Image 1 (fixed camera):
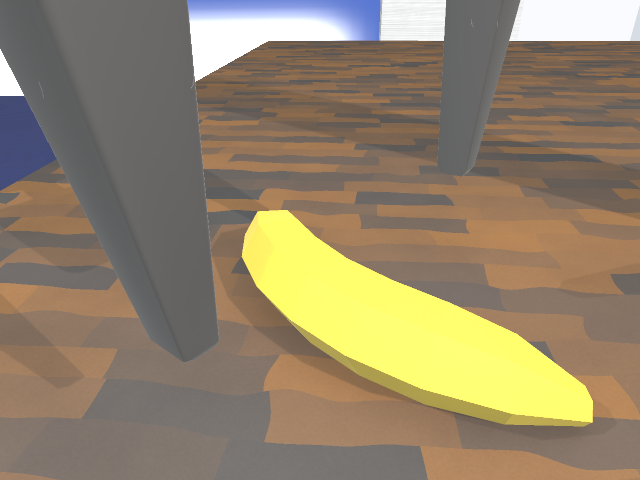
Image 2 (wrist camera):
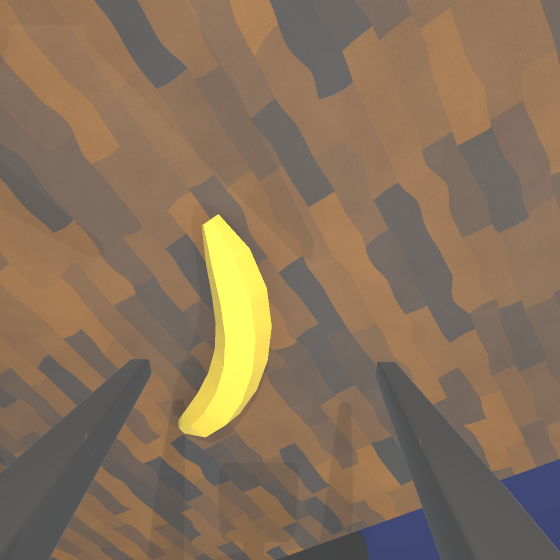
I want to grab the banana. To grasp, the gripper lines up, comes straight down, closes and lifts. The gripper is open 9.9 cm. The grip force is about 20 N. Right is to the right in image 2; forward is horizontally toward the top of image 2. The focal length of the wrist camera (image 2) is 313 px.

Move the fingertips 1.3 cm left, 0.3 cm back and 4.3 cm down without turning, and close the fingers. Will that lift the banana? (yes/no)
yes

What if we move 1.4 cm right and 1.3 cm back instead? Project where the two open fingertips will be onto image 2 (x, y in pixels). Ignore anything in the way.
(185, 390) and (404, 393)

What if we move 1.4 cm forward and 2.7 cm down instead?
(167, 309) and (364, 311)

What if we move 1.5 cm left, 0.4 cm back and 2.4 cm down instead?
(140, 341) and (332, 343)

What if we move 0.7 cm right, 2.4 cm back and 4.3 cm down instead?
(197, 353) and (364, 355)
